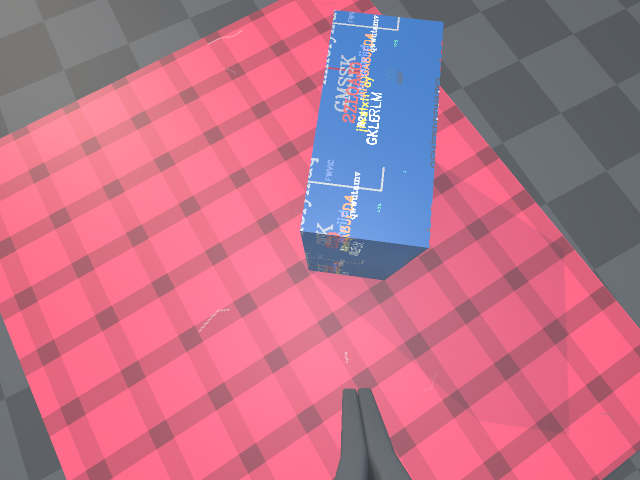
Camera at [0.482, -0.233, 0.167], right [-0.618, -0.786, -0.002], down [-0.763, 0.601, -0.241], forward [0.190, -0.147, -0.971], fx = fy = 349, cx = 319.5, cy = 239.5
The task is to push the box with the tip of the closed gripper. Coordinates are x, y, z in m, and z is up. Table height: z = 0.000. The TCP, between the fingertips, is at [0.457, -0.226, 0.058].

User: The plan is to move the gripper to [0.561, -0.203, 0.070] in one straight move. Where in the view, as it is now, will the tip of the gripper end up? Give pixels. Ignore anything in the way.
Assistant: [80, 174]

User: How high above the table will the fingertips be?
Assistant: 0.070 m

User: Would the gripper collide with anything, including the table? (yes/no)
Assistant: no

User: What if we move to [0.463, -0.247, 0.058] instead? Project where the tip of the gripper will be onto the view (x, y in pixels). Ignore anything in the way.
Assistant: [398, 349]

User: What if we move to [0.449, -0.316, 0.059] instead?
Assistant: [592, 242]

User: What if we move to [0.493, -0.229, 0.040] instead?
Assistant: [295, 308]

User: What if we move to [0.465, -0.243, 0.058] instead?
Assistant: [384, 352]
